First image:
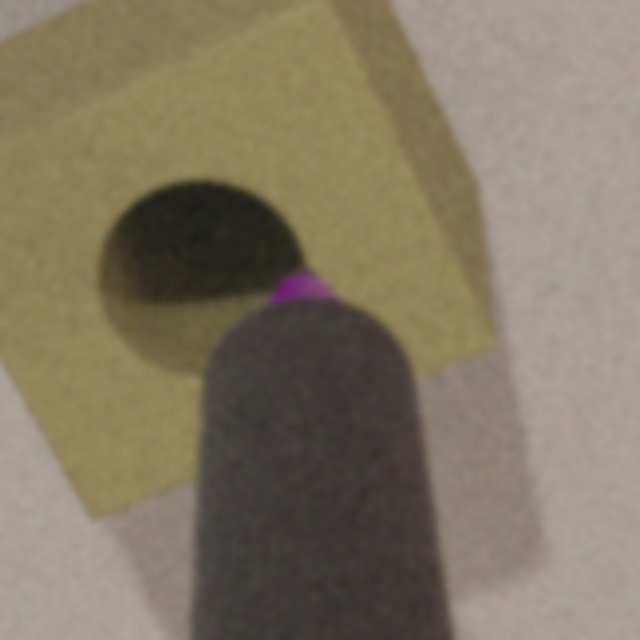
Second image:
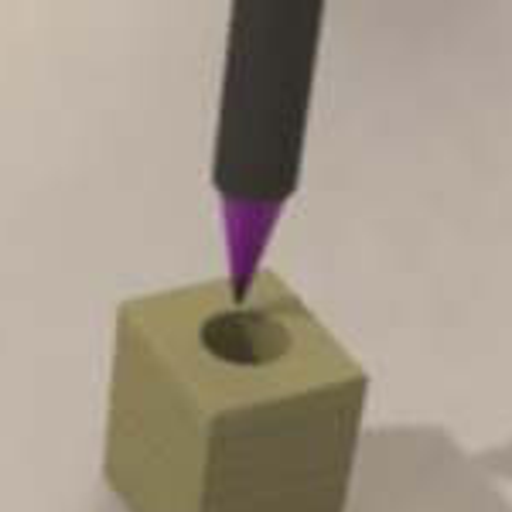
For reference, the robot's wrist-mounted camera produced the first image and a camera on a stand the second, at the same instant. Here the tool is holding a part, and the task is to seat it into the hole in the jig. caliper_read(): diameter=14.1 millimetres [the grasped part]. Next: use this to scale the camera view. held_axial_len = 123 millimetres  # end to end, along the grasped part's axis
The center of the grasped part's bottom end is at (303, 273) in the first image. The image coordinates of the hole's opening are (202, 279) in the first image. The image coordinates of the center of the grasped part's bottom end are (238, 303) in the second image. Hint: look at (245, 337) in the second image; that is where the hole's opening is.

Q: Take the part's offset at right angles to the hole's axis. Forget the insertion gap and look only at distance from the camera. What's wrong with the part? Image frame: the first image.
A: Too close to the camera.
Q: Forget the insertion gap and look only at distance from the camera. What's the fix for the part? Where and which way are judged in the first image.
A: Move it away from the camera.
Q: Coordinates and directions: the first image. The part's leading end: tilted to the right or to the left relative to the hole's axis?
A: Left
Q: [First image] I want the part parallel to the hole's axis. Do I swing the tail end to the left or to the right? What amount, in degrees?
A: 3° left
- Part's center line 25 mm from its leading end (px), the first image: (310, 412)
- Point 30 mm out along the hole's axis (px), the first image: (171, 449)
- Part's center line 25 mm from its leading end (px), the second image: (256, 168)
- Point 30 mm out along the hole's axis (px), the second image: (268, 179)
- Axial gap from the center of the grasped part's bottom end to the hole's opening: 2 mm
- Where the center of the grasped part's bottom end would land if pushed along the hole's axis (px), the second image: (237, 311)
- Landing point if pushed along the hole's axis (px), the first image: (303, 266)
